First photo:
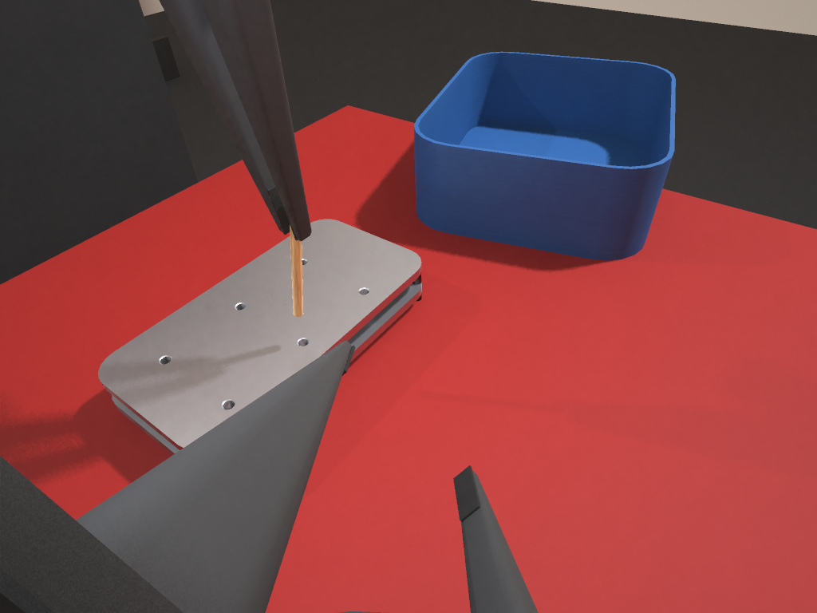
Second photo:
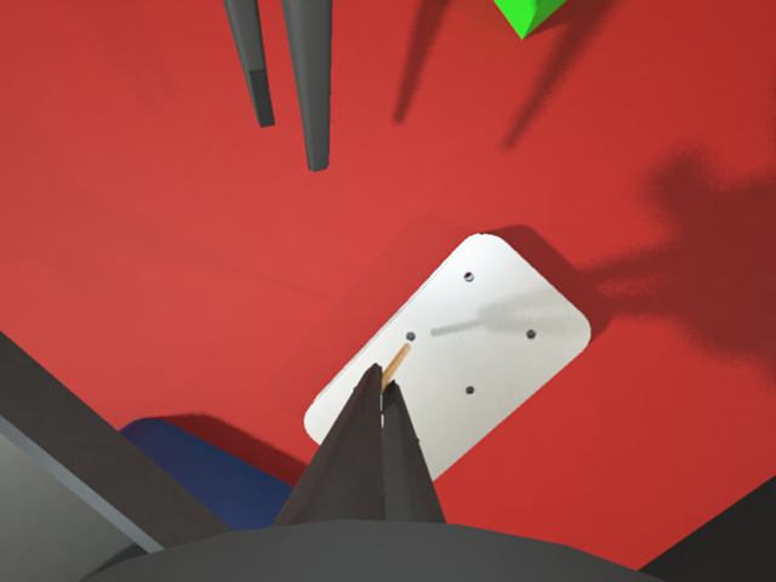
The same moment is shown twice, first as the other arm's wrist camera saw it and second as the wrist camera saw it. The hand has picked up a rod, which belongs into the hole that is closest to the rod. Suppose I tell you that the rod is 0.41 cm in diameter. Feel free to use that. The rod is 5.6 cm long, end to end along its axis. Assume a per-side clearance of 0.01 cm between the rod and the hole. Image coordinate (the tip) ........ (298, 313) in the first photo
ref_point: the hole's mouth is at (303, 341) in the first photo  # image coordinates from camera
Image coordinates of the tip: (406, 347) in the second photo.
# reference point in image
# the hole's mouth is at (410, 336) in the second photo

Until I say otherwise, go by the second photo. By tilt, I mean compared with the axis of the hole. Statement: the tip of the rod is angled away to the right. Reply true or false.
true
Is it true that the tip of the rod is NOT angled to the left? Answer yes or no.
yes
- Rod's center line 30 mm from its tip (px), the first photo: (296, 254)
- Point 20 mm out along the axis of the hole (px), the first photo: (295, 307)
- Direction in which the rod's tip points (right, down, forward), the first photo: [-0.11, 0.74, 0.66]
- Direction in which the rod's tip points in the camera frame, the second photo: [0.27, -0.19, 0.95]
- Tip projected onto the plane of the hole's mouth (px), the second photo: (409, 336)
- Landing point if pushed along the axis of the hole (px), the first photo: (304, 342)
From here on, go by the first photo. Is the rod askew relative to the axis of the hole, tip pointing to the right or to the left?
Left
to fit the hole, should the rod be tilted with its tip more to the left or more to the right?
right
